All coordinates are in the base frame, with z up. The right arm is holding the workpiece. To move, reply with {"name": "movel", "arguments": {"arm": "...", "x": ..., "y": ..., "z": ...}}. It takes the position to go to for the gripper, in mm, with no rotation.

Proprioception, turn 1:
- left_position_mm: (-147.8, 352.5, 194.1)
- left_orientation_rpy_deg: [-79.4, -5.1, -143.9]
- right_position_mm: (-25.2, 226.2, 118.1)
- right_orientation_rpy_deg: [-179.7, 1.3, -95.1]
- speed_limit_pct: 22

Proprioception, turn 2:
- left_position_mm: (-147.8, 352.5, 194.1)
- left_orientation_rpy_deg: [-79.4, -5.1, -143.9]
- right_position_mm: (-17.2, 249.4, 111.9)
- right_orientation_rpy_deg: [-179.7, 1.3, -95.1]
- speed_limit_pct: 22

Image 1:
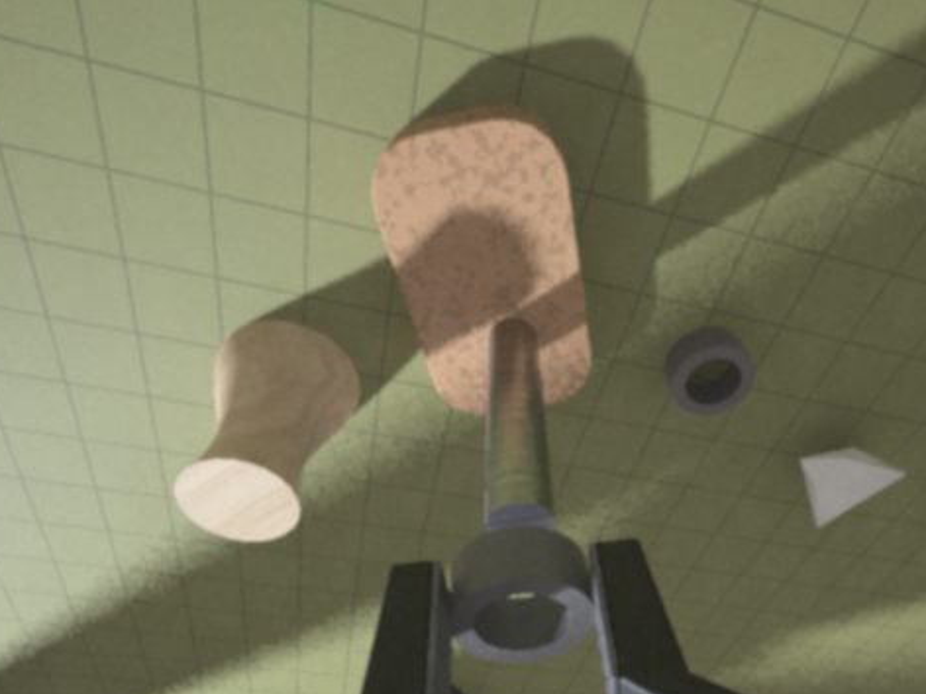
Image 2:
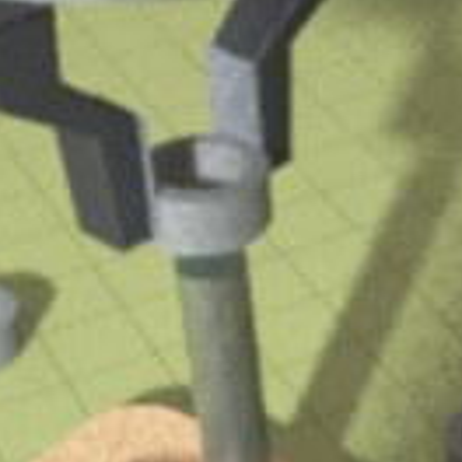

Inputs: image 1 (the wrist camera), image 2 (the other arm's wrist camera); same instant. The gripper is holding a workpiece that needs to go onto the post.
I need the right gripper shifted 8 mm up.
{"name": "movel", "arguments": {"arm": "right", "x": -17.2, "y": 249.4, "z": 119.9}}
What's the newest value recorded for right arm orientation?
[-179.7, 1.3, -95.1]
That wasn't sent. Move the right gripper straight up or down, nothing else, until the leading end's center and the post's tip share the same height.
{"name": "movel", "arguments": {"arm": "right", "x": -17.2, "y": 249.4, "z": 104.0}}
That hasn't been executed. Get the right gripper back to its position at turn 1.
{"name": "movel", "arguments": {"arm": "right", "x": -25.2, "y": 226.2, "z": 118.1}}
